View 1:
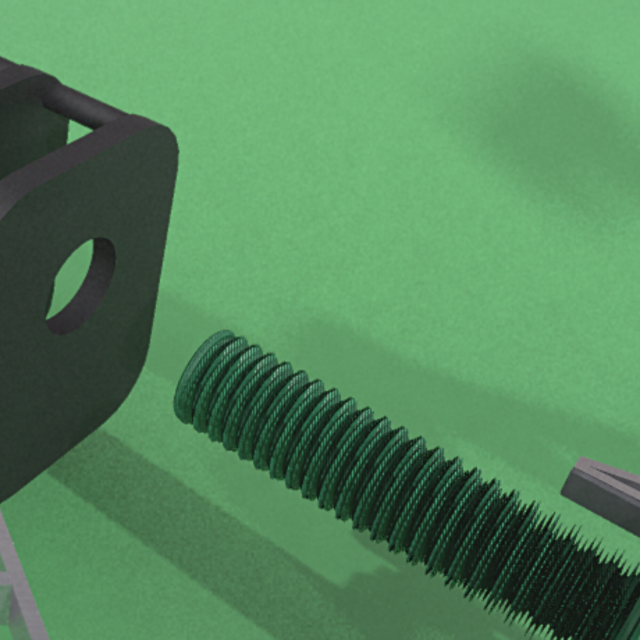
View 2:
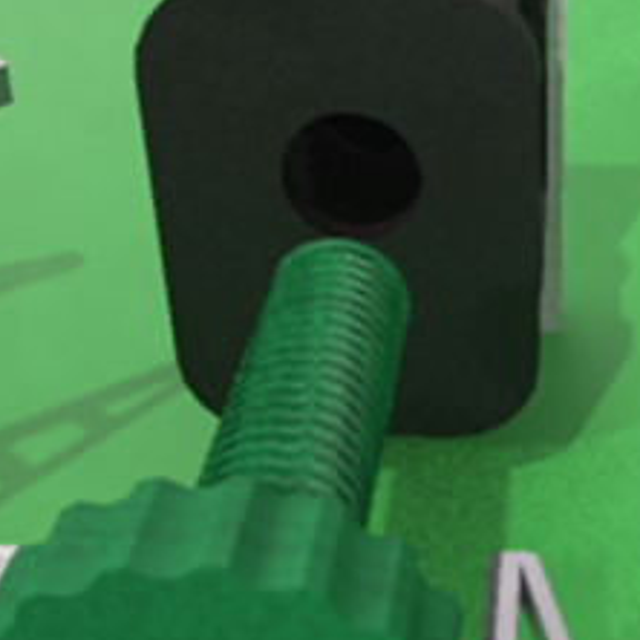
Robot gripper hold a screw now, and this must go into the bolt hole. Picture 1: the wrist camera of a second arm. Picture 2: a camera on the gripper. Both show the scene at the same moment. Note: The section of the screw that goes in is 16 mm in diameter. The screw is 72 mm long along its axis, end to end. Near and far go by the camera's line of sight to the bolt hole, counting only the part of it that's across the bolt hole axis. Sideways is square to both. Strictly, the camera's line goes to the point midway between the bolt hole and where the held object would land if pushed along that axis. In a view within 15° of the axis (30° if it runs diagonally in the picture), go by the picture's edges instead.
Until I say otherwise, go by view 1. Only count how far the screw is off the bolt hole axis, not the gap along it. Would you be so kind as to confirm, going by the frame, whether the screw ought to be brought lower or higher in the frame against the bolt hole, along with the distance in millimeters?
Higher, 2 mm
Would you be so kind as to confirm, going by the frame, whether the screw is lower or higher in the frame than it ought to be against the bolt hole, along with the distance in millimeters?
Lower, 2 mm
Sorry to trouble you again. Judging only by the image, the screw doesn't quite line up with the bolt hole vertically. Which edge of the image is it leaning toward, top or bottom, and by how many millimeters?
Bottom, 2 mm
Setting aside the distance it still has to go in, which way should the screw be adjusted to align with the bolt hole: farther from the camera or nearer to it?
Nearer
